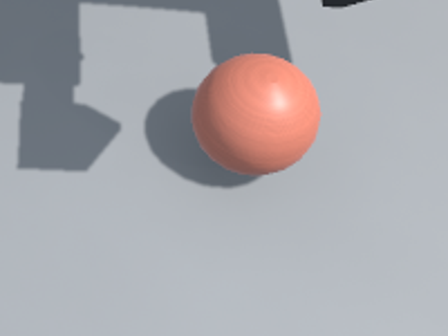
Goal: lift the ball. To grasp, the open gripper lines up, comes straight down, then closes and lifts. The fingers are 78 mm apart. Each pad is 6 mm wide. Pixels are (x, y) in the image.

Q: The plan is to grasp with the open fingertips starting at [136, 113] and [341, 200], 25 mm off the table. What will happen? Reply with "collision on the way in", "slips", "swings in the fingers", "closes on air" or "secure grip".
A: slips
